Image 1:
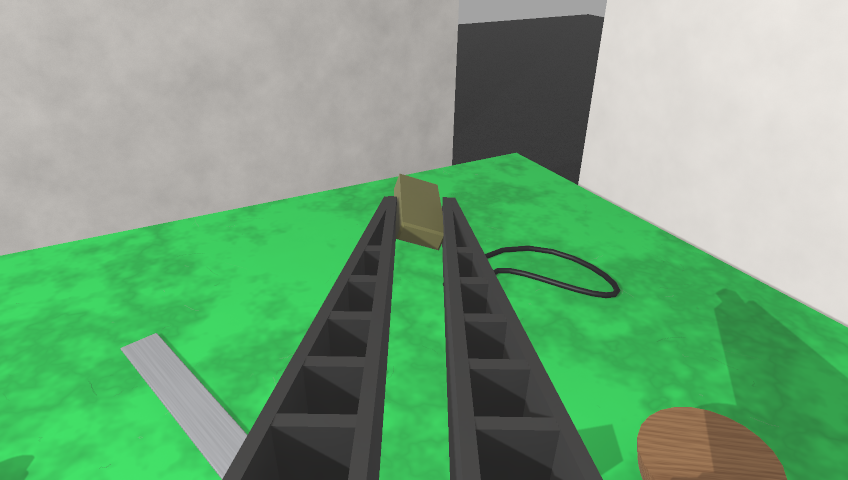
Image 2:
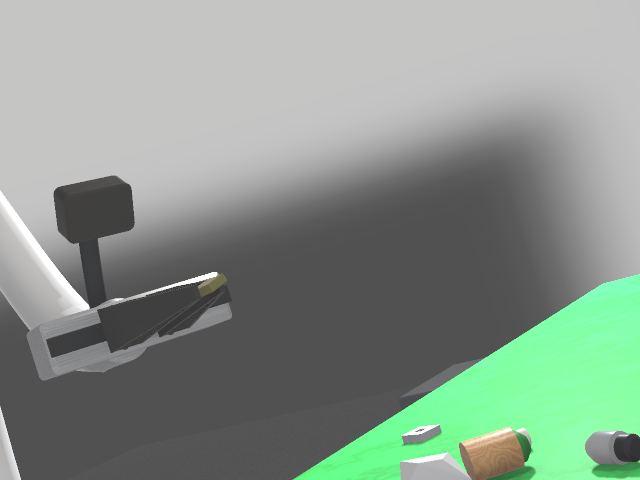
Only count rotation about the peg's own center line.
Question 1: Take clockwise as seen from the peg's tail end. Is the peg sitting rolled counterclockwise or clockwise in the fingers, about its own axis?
Clockwise
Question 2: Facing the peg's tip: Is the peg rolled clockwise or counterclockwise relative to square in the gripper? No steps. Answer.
Counterclockwise
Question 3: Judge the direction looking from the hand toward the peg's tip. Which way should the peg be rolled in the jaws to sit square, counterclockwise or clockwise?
Counterclockwise
